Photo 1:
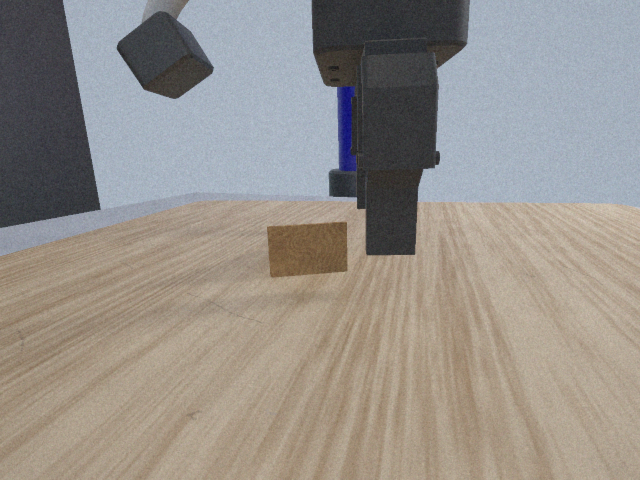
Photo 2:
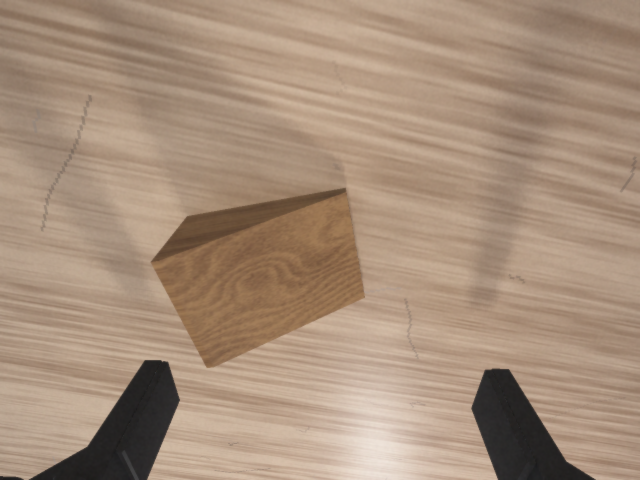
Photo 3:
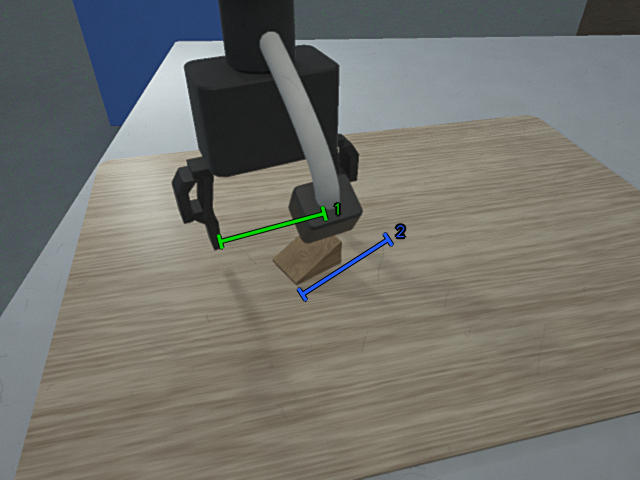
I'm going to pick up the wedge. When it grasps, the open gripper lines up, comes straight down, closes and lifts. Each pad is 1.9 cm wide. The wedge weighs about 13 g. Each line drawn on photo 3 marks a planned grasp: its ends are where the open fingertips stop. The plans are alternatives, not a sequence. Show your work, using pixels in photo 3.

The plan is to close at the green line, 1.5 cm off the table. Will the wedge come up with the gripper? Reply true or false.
Open fingertips: (220, 241) and (324, 213)
Way in: clear.
Between the pads: nothing. They close 0.7 cm to the side of it.
Answer: false

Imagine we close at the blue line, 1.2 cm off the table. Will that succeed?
Open fingertips: (302, 294) and (388, 239)
Way in: clear.
Between the pads: nothing. They close 0.6 cm to the side of it.
Answer: No.
